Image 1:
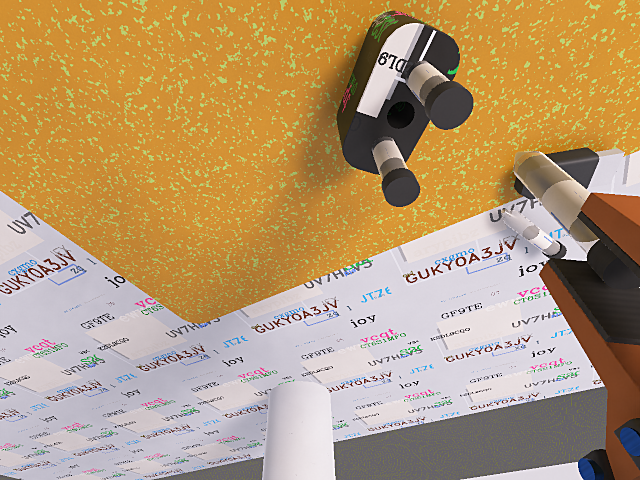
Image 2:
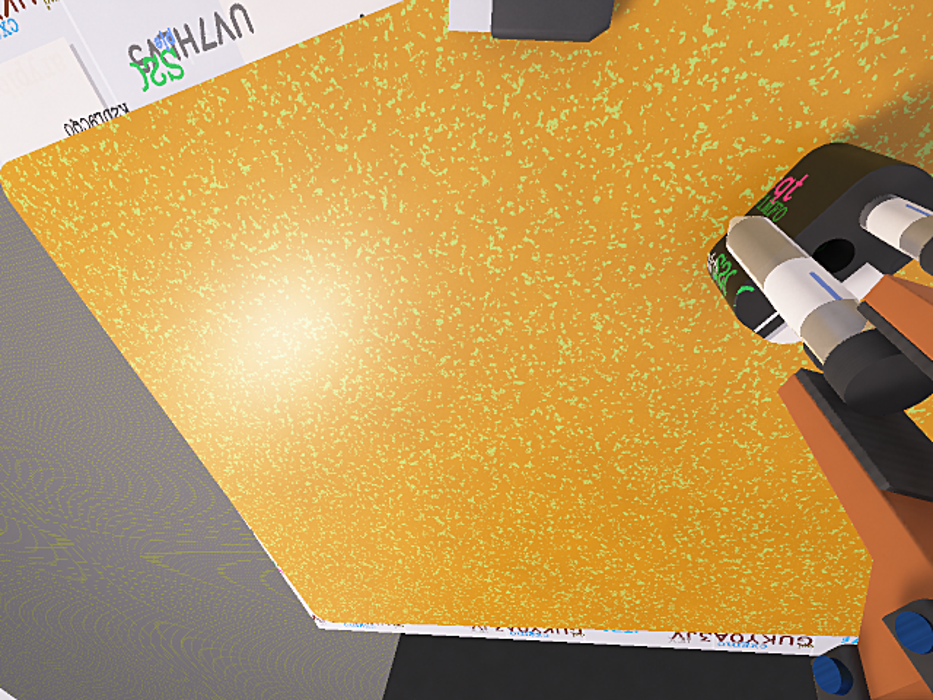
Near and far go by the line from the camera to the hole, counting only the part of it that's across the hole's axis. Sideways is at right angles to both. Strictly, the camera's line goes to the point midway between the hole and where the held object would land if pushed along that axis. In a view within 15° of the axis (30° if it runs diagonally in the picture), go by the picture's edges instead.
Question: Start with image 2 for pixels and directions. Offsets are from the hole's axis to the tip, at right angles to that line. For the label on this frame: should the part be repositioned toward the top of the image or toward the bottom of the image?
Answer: Bottom

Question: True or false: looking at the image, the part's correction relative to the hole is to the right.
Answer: True

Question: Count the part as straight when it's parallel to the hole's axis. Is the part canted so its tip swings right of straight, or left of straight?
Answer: Left

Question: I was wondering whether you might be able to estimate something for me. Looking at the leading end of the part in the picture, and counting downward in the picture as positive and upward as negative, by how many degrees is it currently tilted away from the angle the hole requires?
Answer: -4.8°

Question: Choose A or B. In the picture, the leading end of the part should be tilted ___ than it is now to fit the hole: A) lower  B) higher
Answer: A
